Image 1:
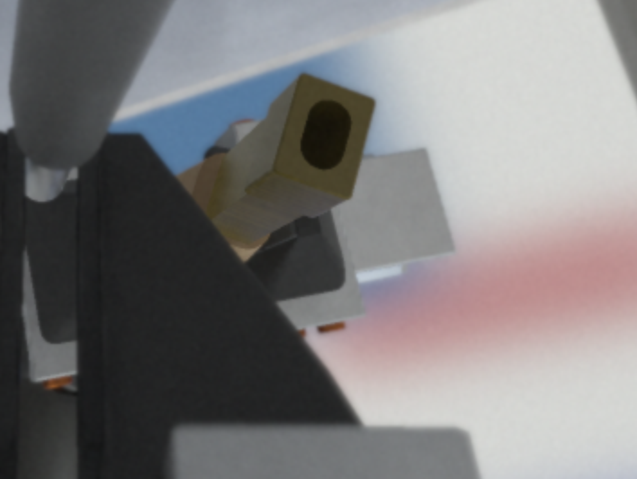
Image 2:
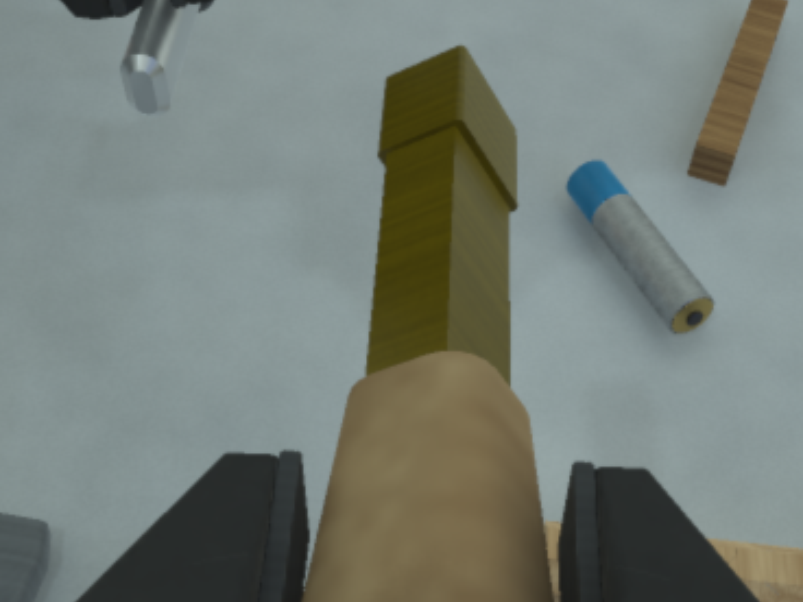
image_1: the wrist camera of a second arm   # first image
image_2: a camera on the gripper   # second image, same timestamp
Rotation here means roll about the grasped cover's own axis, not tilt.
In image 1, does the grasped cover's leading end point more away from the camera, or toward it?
toward
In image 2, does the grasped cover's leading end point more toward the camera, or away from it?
away
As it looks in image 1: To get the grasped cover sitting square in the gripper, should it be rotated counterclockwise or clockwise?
counterclockwise
